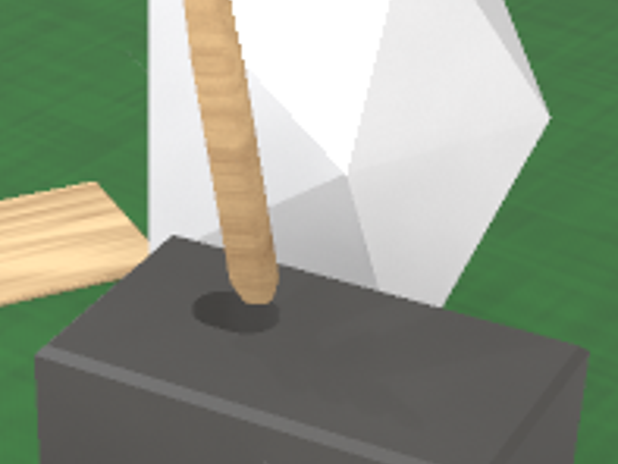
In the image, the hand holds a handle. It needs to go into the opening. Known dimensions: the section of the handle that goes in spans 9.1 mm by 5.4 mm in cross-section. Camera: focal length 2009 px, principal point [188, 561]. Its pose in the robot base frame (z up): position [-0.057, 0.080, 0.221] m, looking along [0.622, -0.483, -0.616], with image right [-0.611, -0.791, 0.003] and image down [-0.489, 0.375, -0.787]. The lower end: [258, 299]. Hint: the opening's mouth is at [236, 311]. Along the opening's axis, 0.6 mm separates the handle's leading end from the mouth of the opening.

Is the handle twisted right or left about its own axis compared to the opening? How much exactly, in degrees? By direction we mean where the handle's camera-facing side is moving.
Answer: Can't tell exactly from this view: somewhere between 5° left and 23° right. I'd look again from closer, or from another side.
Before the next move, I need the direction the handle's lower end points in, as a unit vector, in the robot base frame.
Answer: [-0.15, -0.10, -0.98]
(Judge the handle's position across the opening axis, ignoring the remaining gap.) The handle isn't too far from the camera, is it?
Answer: Yes, it is.
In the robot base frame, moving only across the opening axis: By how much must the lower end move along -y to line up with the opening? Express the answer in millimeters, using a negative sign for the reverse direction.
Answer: -5
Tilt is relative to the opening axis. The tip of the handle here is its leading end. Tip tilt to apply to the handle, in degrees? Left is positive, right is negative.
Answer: +10°
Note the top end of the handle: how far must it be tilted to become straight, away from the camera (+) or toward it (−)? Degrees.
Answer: -3°
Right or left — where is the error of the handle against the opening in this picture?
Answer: Right
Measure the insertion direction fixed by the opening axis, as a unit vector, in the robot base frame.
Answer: [0.00, 0.00, -1.00]
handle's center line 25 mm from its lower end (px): [235, 168]
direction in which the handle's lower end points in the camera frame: [0.17, 0.81, 0.56]
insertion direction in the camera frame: [0.00, 0.79, 0.62]
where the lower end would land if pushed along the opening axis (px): [257, 302]
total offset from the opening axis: 5 mm
